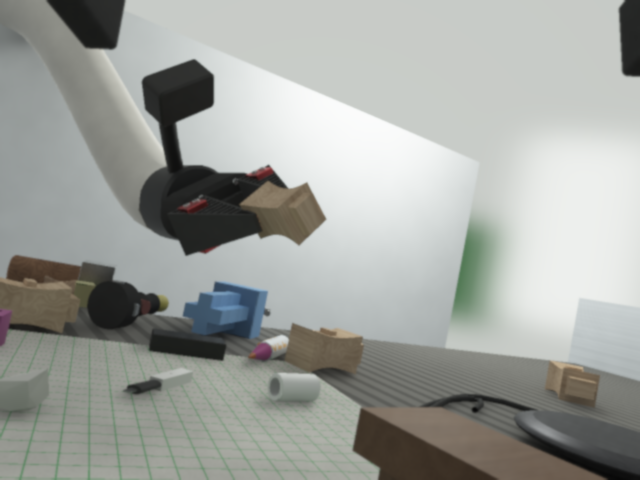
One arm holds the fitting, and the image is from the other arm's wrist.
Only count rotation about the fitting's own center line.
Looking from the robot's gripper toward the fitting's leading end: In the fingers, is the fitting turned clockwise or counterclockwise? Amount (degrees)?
11° clockwise

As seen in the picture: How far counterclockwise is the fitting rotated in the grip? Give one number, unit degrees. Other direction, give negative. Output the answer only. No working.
11

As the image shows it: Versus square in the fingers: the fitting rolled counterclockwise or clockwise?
counterclockwise
